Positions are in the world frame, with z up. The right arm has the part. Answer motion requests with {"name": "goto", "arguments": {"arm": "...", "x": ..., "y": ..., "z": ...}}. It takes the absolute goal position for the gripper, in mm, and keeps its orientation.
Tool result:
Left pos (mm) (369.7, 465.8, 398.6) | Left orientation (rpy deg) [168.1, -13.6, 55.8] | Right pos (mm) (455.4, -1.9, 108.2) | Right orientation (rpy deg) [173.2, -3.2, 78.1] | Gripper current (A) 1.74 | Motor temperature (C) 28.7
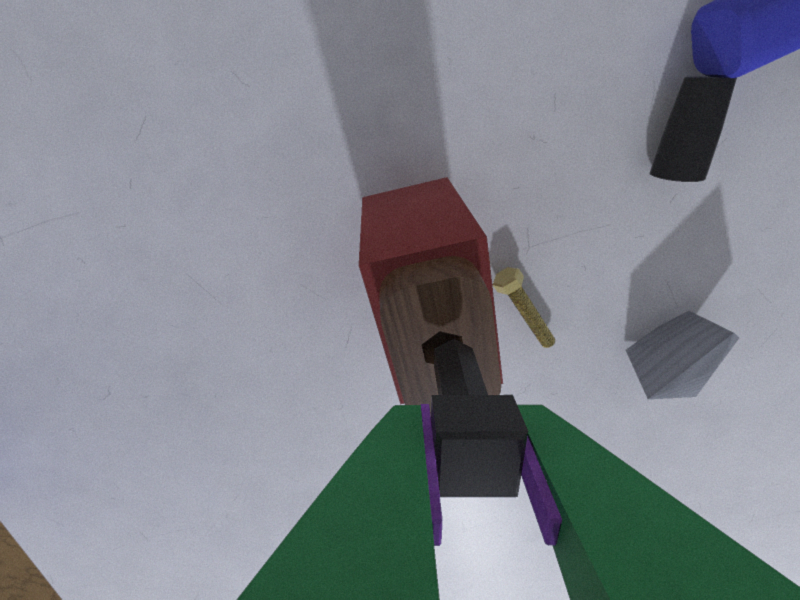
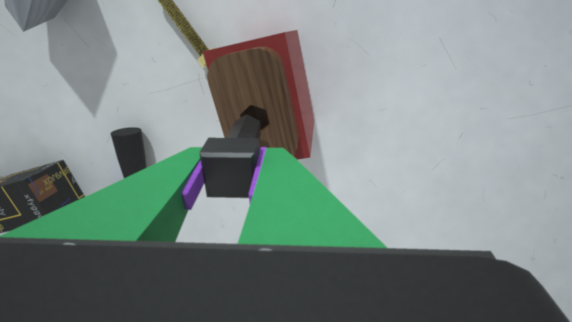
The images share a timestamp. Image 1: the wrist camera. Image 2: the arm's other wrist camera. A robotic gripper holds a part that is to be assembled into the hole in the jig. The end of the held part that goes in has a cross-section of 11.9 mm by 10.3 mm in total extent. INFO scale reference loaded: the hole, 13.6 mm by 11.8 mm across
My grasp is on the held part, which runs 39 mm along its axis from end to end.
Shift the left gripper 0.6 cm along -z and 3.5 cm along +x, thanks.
{"name": "goto", "arguments": {"arm": "left", "x": 404.7, "y": 465.8, "z": 392.6}}
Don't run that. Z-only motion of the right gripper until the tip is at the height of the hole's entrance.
{"name": "goto", "arguments": {"arm": "right", "x": 455.4, "y": -1.9, "z": 102.9}}
